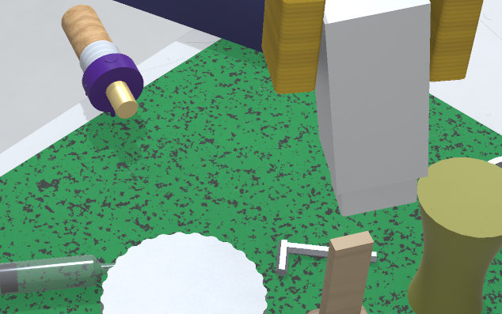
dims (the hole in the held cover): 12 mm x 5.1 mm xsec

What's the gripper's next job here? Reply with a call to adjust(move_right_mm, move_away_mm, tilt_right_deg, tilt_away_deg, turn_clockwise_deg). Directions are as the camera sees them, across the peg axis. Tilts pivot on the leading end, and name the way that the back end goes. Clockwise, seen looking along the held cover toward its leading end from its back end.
adjust(-3.3, -2.3, 8, 5, -9)
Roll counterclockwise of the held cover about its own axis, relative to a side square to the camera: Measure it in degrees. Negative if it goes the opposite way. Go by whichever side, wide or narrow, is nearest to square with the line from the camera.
+13
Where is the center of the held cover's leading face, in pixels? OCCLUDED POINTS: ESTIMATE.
(373, 191)
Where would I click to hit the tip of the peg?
(351, 240)
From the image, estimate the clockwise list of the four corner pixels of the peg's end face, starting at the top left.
(329, 239), (368, 230), (374, 242), (335, 250)
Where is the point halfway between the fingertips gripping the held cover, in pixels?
(362, 62)
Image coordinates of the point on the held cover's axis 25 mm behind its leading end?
(371, 124)
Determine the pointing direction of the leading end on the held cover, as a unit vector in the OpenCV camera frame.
[0.13, 0.71, 0.70]
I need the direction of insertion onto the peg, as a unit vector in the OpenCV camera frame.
[-0.02, 0.75, 0.66]
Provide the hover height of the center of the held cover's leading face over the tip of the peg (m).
0.0176
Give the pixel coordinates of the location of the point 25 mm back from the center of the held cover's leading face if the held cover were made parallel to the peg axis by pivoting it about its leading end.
(386, 120)
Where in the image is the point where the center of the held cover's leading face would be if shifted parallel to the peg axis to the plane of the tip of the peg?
(365, 236)
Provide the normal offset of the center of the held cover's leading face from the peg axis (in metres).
0.0040
